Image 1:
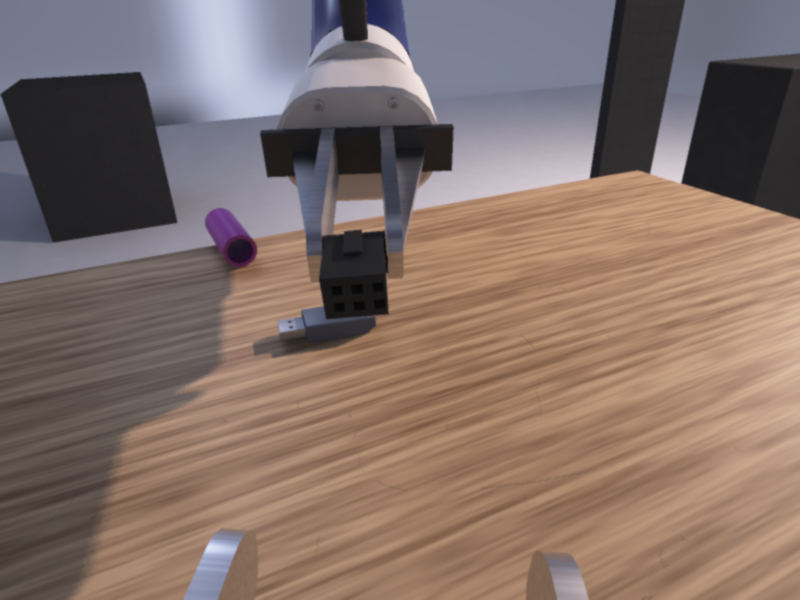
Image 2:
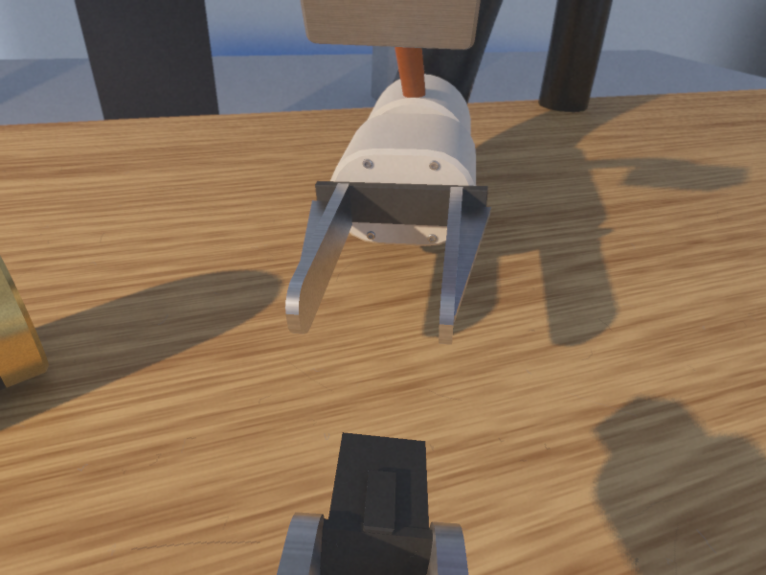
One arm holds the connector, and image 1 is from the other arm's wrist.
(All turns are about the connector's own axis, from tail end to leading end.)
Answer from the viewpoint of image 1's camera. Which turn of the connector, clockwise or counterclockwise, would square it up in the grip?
clockwise
